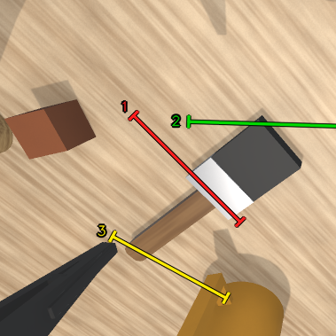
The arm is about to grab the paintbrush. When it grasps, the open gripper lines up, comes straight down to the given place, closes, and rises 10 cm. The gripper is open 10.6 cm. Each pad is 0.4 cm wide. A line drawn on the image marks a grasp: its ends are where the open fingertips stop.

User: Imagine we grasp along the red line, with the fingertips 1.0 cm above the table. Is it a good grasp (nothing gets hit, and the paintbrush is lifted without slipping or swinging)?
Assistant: Yes
